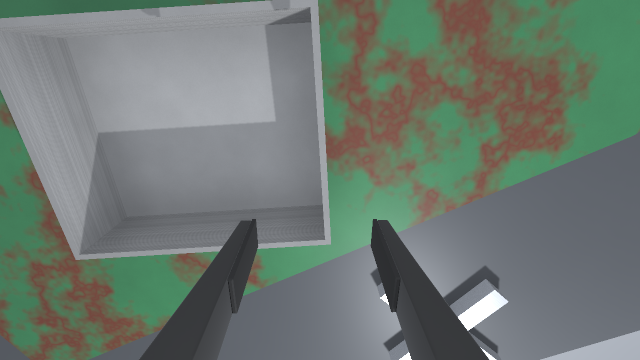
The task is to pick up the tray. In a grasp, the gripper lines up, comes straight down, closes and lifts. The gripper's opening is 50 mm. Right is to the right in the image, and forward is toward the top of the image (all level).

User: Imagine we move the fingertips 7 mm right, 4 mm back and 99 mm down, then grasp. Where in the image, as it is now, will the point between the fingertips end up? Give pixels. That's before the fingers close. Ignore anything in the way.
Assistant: (324, 168)

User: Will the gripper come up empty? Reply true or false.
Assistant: false

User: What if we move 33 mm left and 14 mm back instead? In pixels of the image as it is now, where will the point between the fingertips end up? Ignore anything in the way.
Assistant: (242, 259)

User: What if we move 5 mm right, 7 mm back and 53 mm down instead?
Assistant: (323, 196)

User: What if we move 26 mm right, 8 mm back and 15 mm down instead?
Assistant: (367, 229)

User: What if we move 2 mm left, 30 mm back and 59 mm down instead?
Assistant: (312, 224)

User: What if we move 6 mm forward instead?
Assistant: (314, 220)

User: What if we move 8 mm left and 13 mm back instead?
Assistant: (296, 257)

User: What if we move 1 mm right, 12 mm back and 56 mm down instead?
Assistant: (315, 201)
